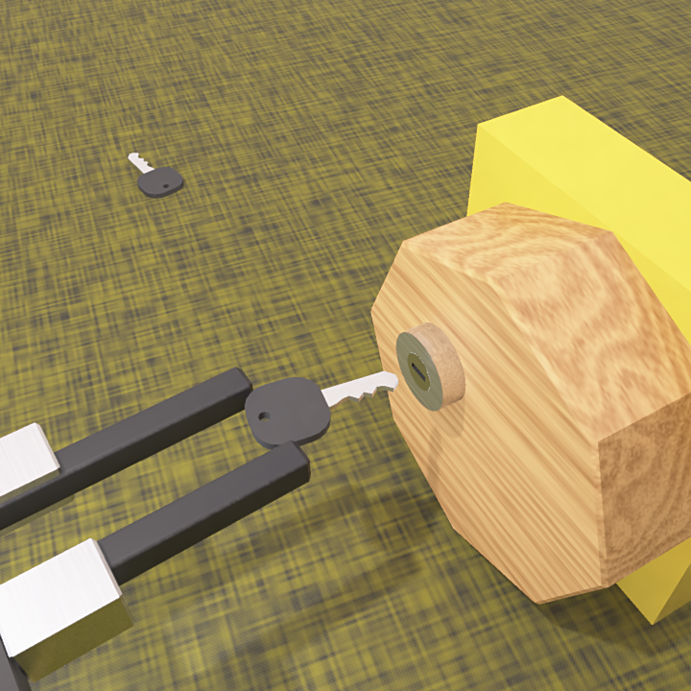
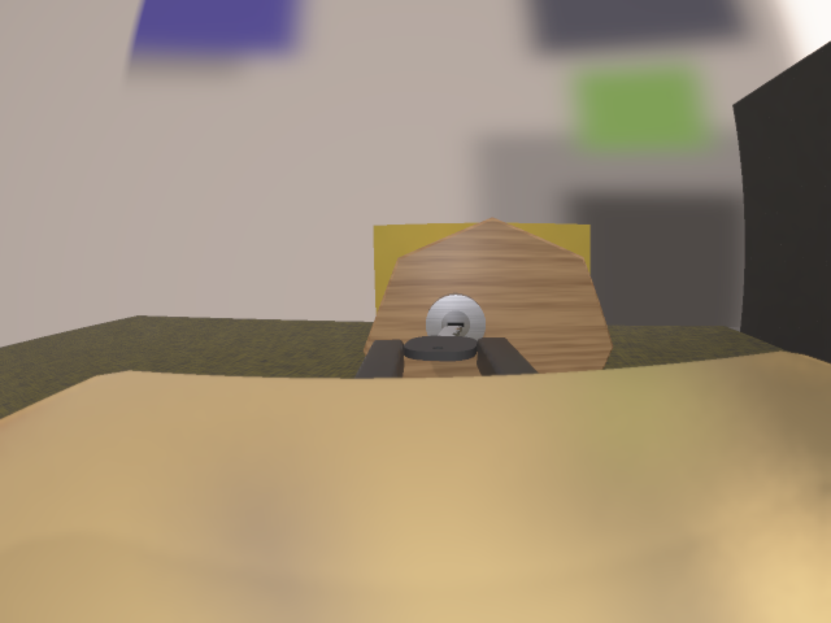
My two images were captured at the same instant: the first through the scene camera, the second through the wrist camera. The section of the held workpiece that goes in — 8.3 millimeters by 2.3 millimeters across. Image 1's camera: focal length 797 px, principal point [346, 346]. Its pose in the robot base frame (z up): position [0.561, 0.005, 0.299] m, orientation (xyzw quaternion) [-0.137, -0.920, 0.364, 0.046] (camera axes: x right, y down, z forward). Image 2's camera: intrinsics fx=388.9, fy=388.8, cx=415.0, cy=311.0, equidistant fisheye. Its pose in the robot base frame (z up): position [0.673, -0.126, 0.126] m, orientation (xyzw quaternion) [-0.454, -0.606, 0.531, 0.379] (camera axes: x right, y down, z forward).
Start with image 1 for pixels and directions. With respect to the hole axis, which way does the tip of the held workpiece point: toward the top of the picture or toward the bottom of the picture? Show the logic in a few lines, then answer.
Tip at [396, 379]
50 mm back along its center line: [257, 421]
If it were straight, that would be at [265, 438]
The difference has a component of 18.1 px toward the top of the picture
At about 3.07 px/mm, that's 18.1 / 3.07 = 5.9 mm
Its back end leans asin(5.9 / 50) = 7° that way, so its tip points toward the bottom of the picture
Answer: Down
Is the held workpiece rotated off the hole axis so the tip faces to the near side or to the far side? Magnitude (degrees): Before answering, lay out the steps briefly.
If it were straight, the held workpiece would be seen about 69° from end-on
It's seen about 73° from end-on
Its back end leans 73 - 69 = 4° to the far side, so its tip points to the near side
Answer: 4° to the near side
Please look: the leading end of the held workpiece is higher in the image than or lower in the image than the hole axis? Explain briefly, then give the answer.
Tip at [396, 379], hole at [418, 371]
Gap along the axis ≈ 8.4 mm
Pushed straight in, it lands at [417, 370]
Its miss has a component of 2.4 px toward the top of the picture
Scale that way ≈ 2.89 px/mm
Offset = 2.4 / 2.89 = 0.8 mm
Answer: Higher
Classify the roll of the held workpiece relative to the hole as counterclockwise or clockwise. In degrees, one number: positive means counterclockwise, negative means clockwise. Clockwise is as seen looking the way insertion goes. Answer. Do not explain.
0
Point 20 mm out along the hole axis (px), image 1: [369, 394]
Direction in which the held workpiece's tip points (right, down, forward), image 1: [0.93, -0.27, 0.25]
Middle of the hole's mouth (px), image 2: [455, 324]
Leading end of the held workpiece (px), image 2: [454, 328]
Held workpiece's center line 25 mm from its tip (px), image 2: [446, 339]
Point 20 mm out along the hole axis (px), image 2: [456, 333]
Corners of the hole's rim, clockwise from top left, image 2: [447, 322], [464, 322], [464, 327], [447, 327]
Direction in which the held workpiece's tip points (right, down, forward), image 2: [0.22, -0.14, 0.97]
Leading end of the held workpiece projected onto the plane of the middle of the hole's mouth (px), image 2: [453, 324]
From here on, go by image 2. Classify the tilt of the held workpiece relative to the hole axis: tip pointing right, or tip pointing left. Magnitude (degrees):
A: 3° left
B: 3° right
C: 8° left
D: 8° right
D
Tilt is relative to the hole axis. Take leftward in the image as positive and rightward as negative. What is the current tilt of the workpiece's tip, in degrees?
-8°
